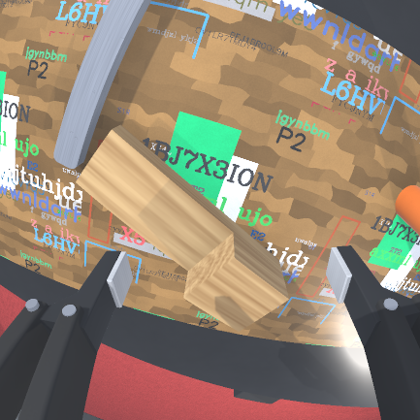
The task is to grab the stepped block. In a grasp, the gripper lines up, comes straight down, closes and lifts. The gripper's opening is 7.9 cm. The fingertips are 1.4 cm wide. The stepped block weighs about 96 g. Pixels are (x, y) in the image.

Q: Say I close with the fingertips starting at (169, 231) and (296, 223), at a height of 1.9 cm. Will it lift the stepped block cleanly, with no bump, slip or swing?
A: No.
